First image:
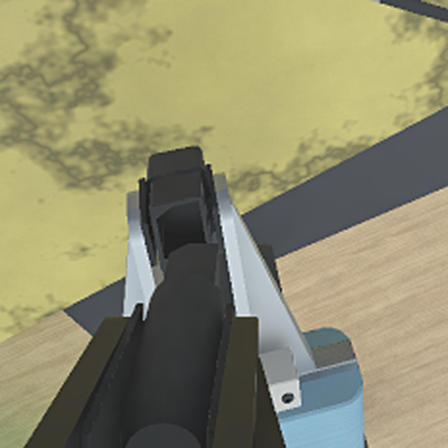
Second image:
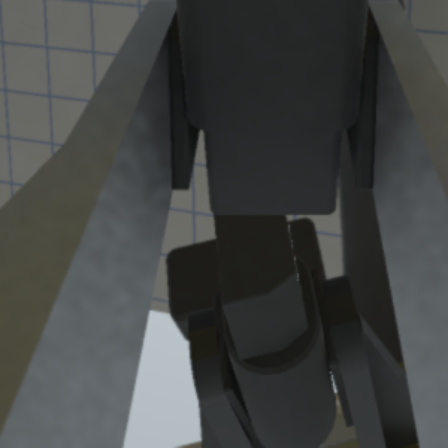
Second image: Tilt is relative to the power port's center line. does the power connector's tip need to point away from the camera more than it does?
no
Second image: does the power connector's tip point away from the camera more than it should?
yes
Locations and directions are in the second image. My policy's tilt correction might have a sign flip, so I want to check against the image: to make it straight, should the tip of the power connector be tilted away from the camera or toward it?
The tip should be tilted toward the camera.
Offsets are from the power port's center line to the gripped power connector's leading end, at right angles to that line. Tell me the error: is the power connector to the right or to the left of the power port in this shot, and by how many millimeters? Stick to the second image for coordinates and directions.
To the left, 3.1 millimeters
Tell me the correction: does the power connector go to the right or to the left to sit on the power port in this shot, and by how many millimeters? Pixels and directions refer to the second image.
To the right, 3.1 millimeters
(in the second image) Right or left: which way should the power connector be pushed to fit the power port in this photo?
It should be pushed to the right.
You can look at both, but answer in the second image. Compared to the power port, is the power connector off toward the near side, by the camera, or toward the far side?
Toward the far side, 3.6 mm.
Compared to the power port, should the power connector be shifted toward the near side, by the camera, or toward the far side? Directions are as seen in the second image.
Toward the near side, 3.6 mm.
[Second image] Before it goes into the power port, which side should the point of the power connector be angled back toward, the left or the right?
It should be angled back toward the right.
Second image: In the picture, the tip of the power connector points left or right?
left
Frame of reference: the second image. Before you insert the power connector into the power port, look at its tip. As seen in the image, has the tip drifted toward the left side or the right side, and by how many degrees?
The left side, 8 degrees
